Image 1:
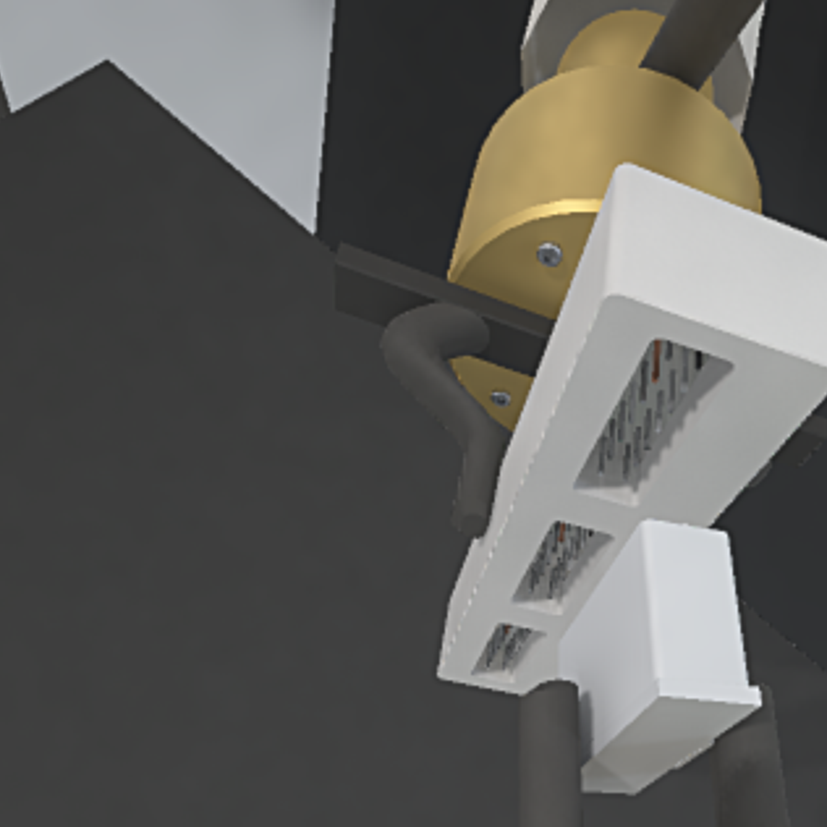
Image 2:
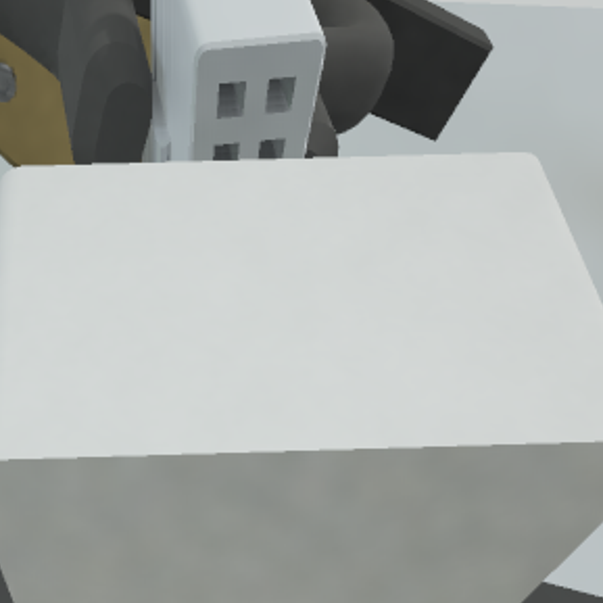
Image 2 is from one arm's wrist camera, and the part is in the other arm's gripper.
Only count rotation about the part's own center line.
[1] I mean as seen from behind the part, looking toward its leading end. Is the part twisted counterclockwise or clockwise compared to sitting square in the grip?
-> clockwise
